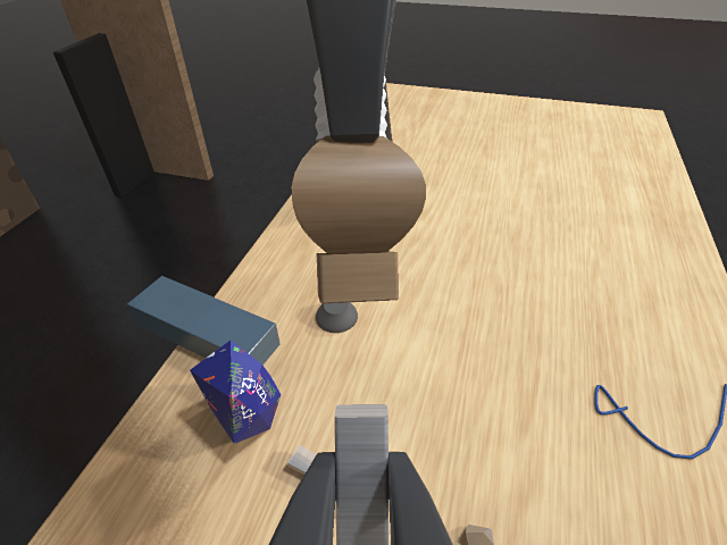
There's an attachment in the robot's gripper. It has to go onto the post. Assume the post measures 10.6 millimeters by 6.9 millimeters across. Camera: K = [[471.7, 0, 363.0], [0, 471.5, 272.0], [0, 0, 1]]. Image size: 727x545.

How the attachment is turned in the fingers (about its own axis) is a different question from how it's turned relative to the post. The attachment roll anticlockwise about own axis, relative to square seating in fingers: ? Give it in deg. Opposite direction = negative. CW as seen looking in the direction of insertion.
8

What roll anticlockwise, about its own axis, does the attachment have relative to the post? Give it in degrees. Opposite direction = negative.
8

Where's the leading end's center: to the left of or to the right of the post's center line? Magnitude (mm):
left, 0.7 mm

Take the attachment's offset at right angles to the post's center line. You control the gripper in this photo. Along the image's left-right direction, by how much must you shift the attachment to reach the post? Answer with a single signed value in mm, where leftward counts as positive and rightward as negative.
-0.7 mm

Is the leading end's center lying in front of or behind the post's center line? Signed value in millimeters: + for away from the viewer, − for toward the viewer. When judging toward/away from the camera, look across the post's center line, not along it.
3.3

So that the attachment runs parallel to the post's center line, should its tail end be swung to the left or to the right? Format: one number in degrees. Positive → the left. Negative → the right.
-1

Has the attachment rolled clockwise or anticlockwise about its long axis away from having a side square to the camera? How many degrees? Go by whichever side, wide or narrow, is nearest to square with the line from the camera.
anticlockwise, 7 degrees

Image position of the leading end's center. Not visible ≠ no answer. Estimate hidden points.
[356, 298]

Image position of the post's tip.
[361, 410]

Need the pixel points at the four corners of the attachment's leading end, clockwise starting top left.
[317, 296], [388, 293], [399, 300], [320, 304]

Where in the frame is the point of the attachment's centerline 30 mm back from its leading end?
[352, 149]

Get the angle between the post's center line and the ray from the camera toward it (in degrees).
69 degrees

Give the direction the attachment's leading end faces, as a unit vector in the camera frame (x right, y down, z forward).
[0.03, 1.00, 0.08]

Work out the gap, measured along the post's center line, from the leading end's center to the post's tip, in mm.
22.4 mm

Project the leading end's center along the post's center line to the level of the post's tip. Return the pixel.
[357, 404]

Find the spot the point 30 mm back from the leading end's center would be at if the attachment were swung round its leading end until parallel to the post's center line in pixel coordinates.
[355, 148]
